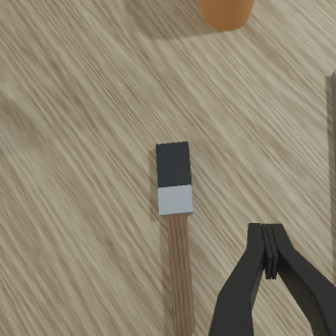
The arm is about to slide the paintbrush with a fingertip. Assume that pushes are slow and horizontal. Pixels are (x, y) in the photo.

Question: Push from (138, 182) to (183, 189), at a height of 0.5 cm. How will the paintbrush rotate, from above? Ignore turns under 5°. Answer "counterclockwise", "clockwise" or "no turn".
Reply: clockwise
